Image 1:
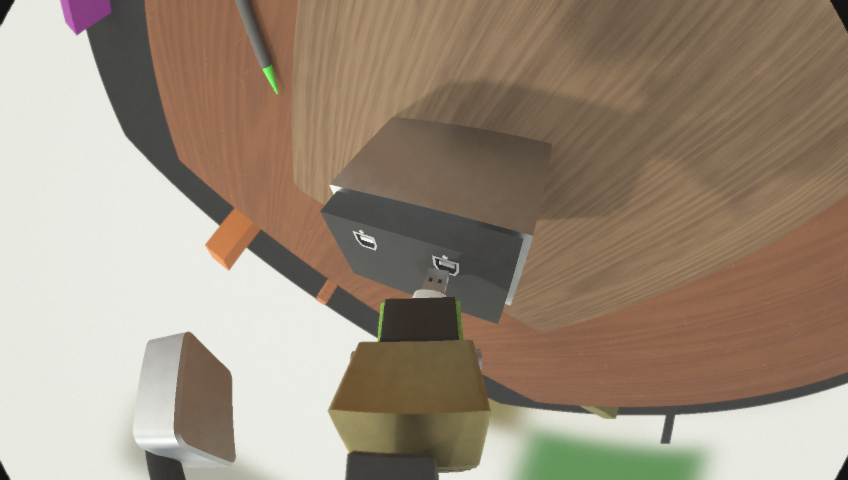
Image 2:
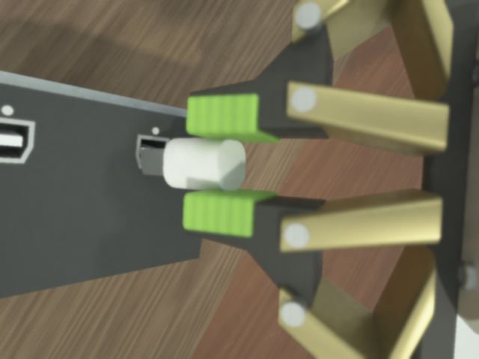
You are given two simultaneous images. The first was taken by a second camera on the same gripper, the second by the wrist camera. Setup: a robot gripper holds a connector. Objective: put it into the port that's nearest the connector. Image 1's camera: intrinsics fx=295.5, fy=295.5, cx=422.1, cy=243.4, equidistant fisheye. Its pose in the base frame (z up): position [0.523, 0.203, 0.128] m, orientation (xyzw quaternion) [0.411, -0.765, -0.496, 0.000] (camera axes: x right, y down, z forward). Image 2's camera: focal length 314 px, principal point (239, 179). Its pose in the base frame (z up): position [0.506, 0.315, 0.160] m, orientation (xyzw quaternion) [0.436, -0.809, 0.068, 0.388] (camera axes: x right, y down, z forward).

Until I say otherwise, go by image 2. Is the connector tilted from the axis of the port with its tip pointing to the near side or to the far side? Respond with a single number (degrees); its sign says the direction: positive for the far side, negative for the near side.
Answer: -8

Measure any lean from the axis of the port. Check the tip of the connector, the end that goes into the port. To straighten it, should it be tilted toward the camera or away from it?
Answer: Away from it

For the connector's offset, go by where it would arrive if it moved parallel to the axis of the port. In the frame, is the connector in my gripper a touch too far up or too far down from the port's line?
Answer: down

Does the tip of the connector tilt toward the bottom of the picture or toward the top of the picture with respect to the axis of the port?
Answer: Down

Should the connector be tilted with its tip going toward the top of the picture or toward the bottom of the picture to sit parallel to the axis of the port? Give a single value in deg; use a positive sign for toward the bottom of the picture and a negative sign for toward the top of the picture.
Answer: -12

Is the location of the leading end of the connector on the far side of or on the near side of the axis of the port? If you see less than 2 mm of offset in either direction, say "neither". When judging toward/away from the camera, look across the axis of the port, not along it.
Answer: neither

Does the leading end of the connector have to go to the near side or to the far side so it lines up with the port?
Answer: Far side

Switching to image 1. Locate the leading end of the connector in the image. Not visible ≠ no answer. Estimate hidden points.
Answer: (438, 275)

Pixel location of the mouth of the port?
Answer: (446, 266)

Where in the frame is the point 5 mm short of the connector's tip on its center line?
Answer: (435, 285)

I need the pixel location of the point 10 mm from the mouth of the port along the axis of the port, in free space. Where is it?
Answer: (435, 288)

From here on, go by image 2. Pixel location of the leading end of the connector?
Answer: (151, 161)

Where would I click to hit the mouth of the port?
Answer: (152, 152)

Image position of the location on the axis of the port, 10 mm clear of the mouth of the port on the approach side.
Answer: (169, 158)

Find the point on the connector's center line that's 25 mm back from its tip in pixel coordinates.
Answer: (216, 164)

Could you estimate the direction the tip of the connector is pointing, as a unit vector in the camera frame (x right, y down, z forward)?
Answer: [-0.82, -0.06, 0.56]

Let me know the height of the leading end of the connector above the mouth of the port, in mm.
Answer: 3.2 mm

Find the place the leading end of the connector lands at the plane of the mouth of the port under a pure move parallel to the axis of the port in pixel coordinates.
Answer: (145, 159)

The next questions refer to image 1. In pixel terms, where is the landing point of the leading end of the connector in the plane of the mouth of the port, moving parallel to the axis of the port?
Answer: (441, 268)

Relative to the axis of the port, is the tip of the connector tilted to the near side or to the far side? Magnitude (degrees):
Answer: Far side, 12°

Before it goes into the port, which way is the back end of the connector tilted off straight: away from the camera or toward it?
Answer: The back end is tilted 12° toward the camera.

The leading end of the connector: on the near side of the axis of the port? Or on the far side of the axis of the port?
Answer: Far side
